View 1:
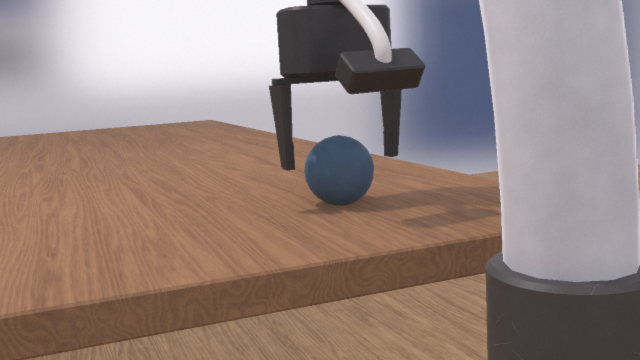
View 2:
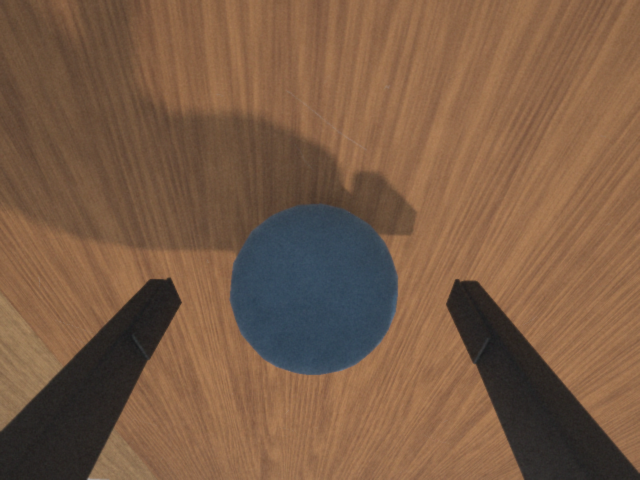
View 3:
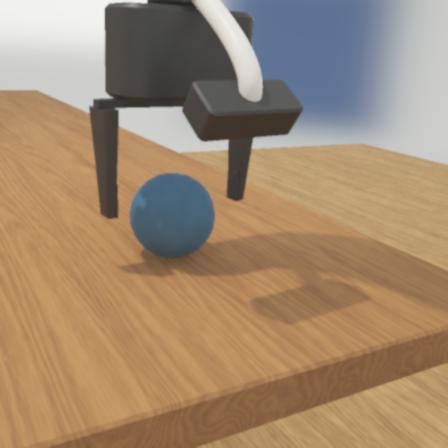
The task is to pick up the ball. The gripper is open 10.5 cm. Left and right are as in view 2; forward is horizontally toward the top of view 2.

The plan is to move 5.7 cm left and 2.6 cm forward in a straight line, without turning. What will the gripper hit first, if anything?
The ball
